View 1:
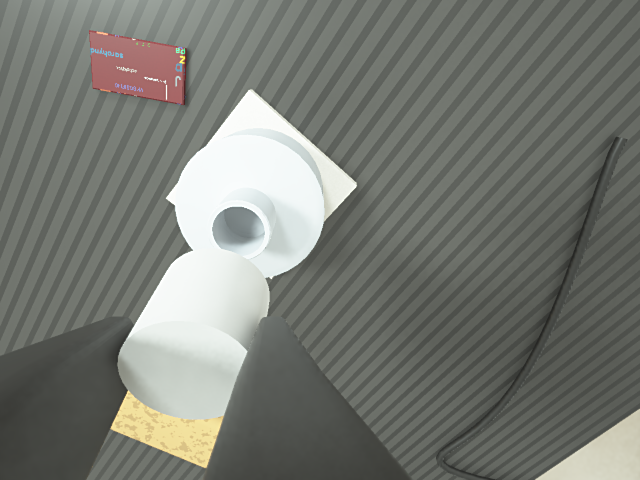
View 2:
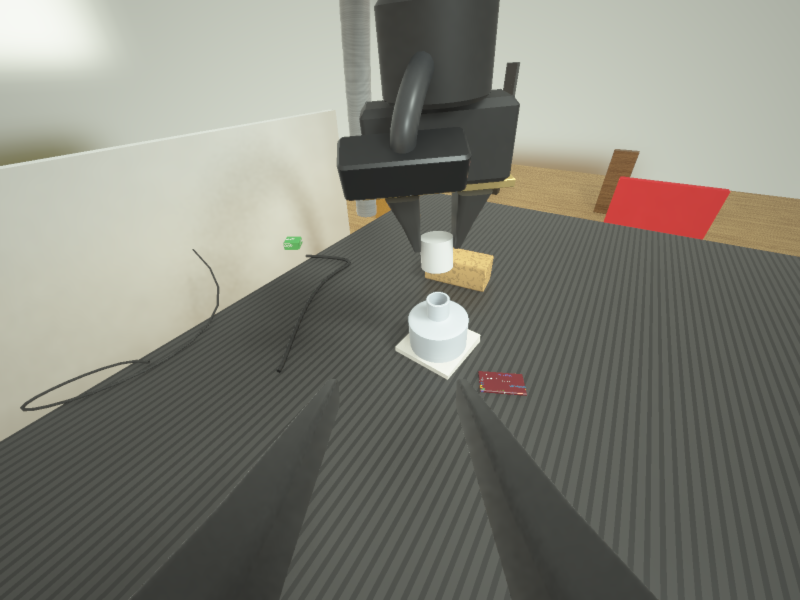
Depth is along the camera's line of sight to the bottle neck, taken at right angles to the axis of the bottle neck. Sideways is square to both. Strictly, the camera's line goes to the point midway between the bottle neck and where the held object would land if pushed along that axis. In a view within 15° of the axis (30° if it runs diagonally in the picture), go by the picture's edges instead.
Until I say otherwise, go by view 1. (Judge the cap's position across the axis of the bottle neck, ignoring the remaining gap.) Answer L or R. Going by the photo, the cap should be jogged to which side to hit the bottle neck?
L
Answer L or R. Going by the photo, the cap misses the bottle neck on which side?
R
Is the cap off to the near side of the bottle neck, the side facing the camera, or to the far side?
far
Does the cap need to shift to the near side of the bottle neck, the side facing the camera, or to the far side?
near
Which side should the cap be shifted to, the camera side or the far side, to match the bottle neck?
The camera side, 5.2 mm.
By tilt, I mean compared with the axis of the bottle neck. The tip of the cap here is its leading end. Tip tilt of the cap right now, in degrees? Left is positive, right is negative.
+4°
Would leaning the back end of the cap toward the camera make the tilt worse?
No
